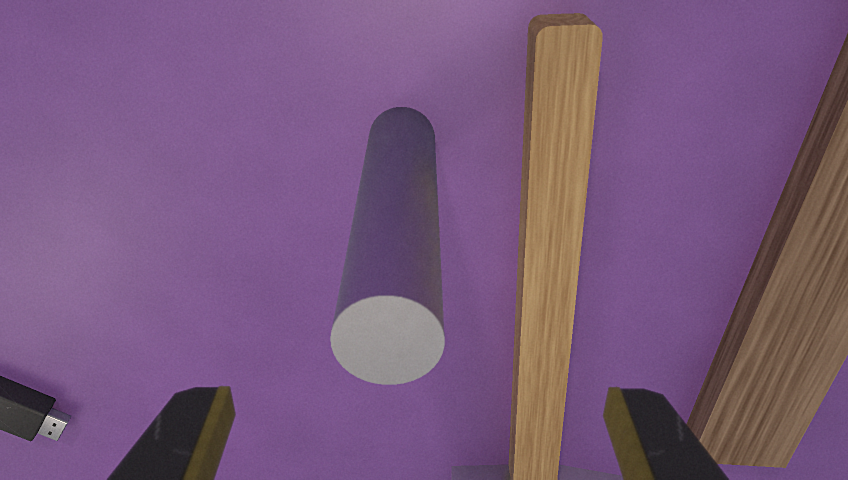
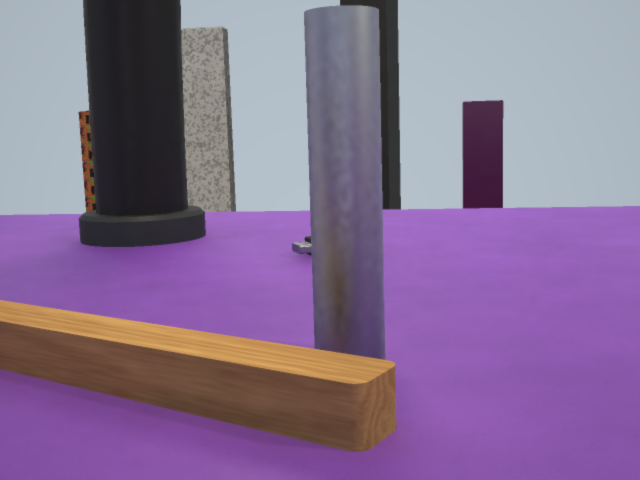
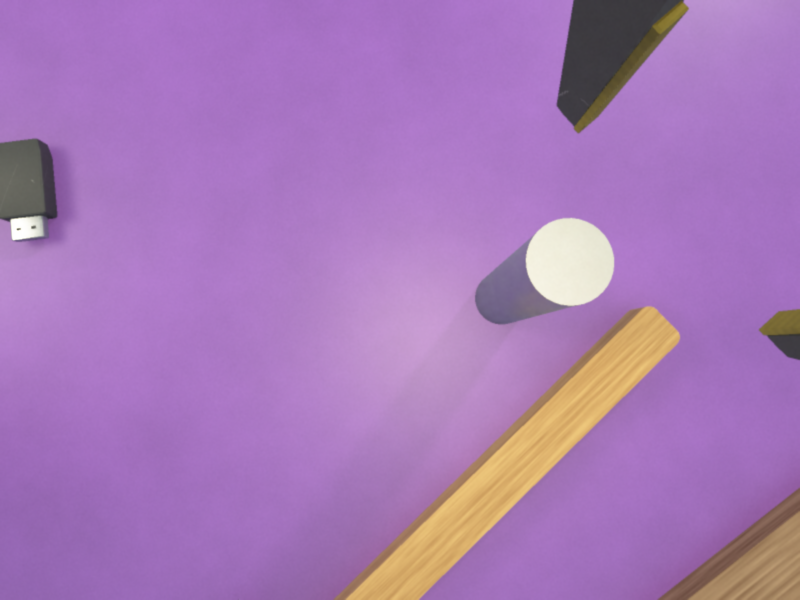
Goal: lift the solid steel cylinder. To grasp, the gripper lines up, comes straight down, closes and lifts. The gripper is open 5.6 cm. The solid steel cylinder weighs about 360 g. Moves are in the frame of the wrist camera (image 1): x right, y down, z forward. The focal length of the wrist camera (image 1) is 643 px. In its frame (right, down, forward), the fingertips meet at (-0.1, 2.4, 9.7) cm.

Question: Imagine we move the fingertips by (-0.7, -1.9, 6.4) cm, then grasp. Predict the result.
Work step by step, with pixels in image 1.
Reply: Open fingertips: (280, 260) and (503, 261)
Their height above the table: 7.5 cm
Way in: clear.
The fingers overlap it by 3.5 cm from their tips.
Width at the pads: 2.2 cm
Once gripped, the pads press on it head-on.
Weight: about 360 g
Center of mass: (396, 213), 0.3 cm horizontally from the middle of where it's gripped
The pads can hold that.
Answer: It's held firmly, and lifts cleanly.
